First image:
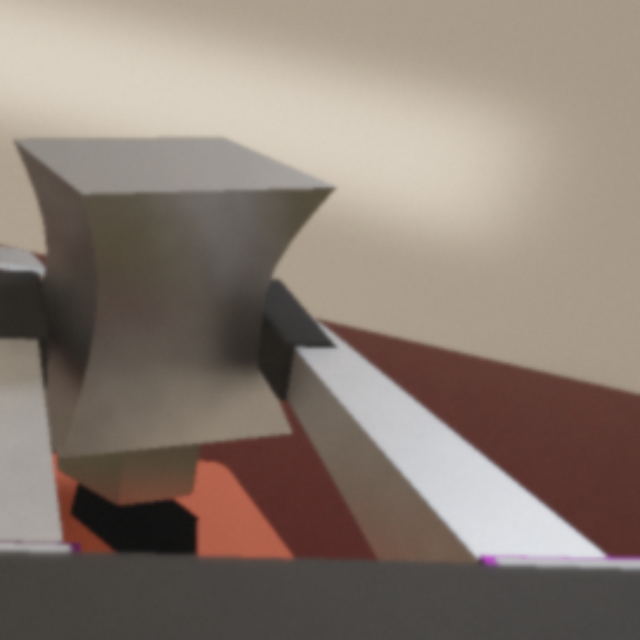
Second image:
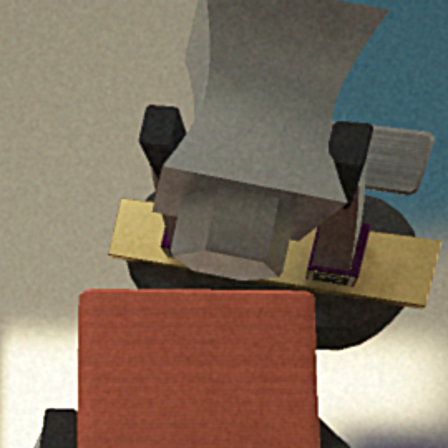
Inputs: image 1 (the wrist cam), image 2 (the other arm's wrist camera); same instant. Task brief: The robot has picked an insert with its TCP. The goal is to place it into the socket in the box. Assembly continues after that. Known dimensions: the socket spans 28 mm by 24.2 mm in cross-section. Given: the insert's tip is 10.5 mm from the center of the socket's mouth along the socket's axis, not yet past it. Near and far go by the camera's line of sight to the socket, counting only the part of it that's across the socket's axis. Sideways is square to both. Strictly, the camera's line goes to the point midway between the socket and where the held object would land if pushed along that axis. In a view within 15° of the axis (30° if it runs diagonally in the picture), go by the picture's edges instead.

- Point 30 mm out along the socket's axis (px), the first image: [195, 383]
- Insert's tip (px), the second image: [225, 266]
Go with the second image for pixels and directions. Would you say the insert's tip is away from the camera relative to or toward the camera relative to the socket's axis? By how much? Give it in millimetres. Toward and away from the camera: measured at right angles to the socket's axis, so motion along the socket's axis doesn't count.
Toward, 1 mm
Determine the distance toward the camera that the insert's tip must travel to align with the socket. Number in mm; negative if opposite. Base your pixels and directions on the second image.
-1
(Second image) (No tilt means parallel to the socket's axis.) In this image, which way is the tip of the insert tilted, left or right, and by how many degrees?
Left, 13.1 degrees
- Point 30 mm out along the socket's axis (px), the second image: [201, 193]
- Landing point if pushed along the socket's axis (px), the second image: [226, 308]
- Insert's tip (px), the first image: [127, 464]
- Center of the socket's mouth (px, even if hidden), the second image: [203, 310]
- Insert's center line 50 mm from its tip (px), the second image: [269, 63]
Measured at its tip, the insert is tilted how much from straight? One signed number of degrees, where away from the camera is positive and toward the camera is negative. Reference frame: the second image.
+5.4°
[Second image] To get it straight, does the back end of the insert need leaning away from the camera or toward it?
Away from the camera
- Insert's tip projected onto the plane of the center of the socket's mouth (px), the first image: [108, 508]
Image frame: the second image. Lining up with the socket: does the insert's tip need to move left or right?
Left
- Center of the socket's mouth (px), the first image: [136, 515]
